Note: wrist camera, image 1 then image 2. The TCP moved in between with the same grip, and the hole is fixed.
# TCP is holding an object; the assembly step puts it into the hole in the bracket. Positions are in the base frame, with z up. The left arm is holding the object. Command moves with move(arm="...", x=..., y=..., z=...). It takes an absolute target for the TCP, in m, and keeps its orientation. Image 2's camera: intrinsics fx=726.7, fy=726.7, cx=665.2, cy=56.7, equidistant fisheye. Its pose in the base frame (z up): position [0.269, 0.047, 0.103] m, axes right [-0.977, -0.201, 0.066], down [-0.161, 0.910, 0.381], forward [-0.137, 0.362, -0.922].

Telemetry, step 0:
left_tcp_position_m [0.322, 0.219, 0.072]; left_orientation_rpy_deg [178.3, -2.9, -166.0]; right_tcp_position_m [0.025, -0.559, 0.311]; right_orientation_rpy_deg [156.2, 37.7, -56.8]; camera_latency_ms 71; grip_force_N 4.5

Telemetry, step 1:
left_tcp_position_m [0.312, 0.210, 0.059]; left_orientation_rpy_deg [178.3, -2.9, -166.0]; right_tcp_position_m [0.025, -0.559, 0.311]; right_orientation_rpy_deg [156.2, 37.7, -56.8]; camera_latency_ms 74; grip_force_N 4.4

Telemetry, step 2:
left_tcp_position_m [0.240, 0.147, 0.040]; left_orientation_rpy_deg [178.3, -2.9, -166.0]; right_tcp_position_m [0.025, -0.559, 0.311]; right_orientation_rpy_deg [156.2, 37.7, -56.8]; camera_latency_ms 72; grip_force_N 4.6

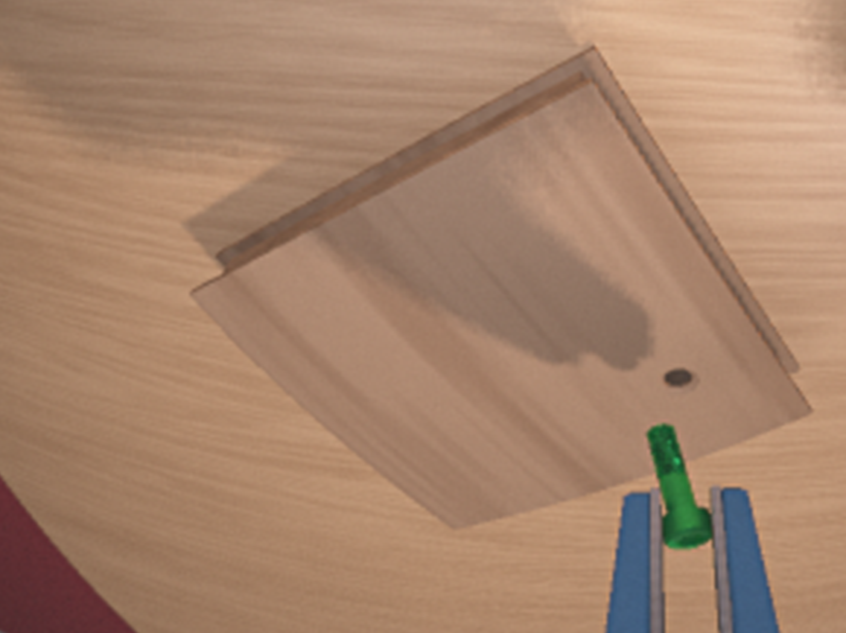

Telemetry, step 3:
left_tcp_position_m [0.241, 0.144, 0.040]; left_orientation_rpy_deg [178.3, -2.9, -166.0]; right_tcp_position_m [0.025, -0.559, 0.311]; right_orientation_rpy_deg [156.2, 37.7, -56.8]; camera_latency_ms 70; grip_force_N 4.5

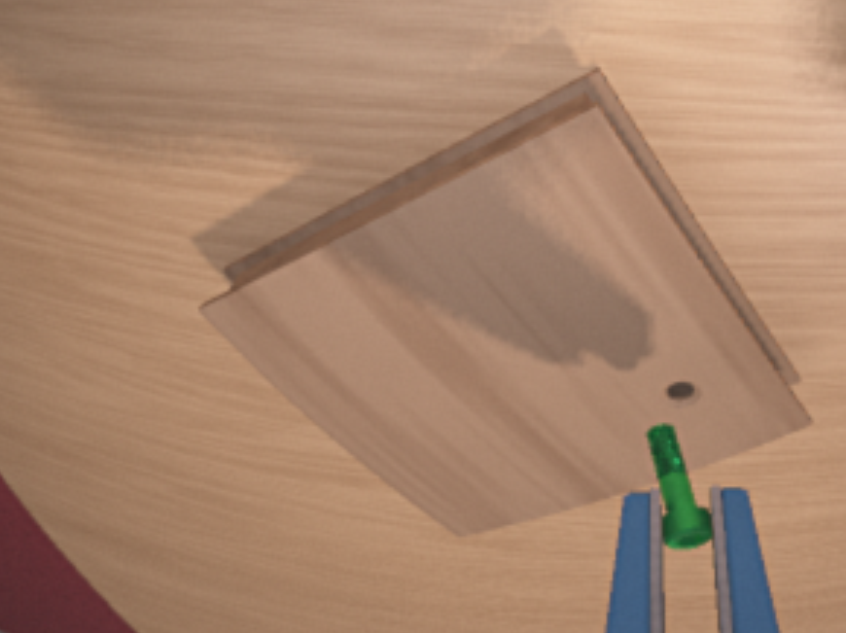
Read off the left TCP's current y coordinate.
0.144
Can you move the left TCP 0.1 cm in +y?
move(arm="left", x=0.241, y=0.145, z=0.040)
